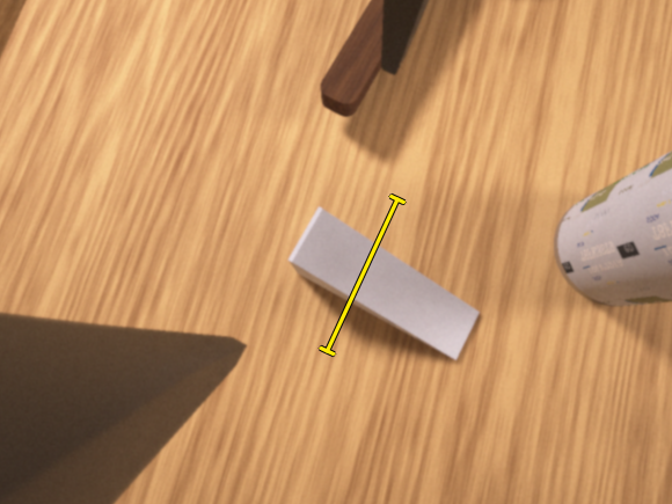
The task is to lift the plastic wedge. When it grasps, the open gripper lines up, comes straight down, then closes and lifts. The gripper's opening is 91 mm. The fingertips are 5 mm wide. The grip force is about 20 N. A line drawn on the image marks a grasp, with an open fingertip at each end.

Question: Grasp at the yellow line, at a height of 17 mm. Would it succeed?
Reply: Yes.
